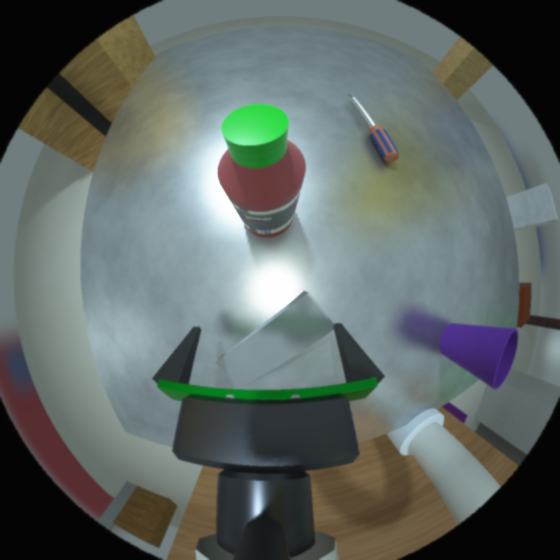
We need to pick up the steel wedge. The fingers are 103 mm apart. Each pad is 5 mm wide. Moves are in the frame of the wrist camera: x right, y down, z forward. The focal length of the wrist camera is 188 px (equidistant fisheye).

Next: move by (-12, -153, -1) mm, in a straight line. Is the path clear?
No.

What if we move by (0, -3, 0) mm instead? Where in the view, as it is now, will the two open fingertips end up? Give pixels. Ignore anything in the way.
(200, 324) and (334, 321)

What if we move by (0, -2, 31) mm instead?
(213, 318) and (324, 315)

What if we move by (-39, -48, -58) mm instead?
(107, 261) and (285, 246)
